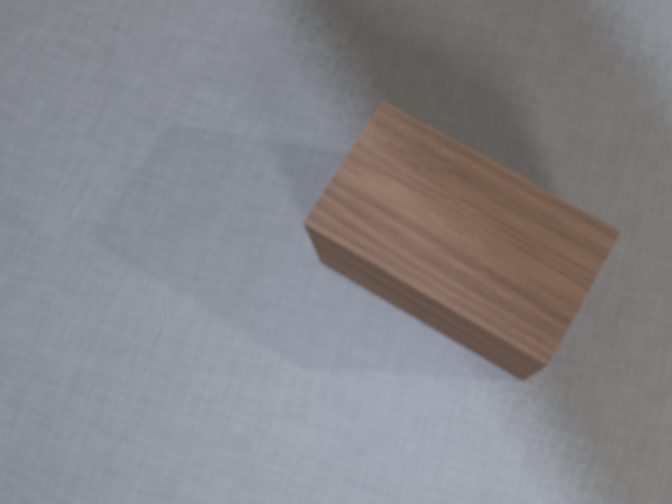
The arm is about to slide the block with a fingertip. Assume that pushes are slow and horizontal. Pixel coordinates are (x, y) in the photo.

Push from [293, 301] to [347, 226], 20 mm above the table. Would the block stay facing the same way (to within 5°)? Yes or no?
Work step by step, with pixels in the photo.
In the photo, it goes mostly up.
The center of mass is at [456, 248].
The push's line passes left of the center of mass.
Pushing up, left of the center of mass, turns it clockwise.
Answer: No
